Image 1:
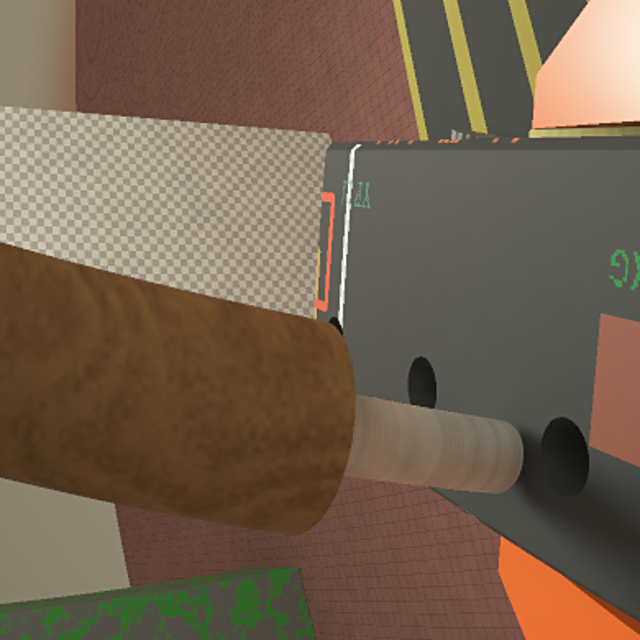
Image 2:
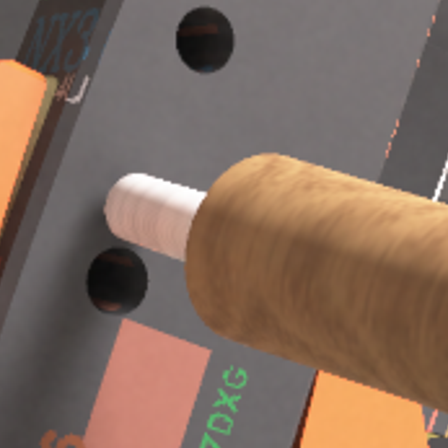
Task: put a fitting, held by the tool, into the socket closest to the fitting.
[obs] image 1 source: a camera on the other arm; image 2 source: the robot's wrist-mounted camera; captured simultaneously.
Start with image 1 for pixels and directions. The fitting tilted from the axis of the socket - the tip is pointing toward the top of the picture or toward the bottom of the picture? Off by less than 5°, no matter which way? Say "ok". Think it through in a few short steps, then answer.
Tip at (500, 457)
30 mm back along its center line: (74, 378)
If it were straight, that would be at (59, 480)
The difference has a component of 97.8 px toward the top of the picture
At about 17.66 px/mm, that's 97.8 / 17.66 = 5.5 mm
Its tail end leans asin(5.5 / 30) = 11° that way, so its tip points toward the bottom of the picture
So: down

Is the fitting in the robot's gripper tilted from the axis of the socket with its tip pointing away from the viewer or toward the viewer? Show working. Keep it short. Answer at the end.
If it were straight, the fitting would be seen about 59° from end-on
It's seen about 52° from end-on
Its tail end leans 59 - 52 = 7° toward the viewer, so its tip points away from the viewer
So: away

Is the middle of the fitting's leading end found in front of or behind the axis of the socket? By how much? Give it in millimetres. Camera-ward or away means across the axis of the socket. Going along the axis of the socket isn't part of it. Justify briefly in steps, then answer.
Image 1: tip at (500, 457), socket at (564, 457)
Image 2: tip at (131, 206), socket at (117, 281)
Let g be the gap along the axis, d the offset away from image 1's camera, and s the offset downward in image 1
s ≈ -0.5 mm
In image 1 it looks 4.4 mm out along the axis: 0.82 g + 0.58 d = 4.4
In image 2 it looks -5.9 mm across the axis (down is positive): -0.97 d + 0.23 s = -5.9
Solving: g = 1.1 mm, d = 6.0 mm
So: behind, 6.0 mm

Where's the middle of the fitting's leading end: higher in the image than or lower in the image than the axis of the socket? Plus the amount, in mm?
higher, 0.5 mm

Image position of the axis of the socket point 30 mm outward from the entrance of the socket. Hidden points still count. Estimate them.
(89, 489)

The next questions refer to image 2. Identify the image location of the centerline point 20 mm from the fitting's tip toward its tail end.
(301, 262)

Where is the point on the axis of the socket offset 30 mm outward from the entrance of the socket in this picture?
(322, 329)

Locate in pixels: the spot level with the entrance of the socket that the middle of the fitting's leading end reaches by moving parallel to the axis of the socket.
(125, 205)

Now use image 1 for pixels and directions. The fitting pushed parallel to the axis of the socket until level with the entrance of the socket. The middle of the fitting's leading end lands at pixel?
(514, 455)

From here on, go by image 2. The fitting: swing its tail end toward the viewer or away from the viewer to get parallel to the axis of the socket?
toward
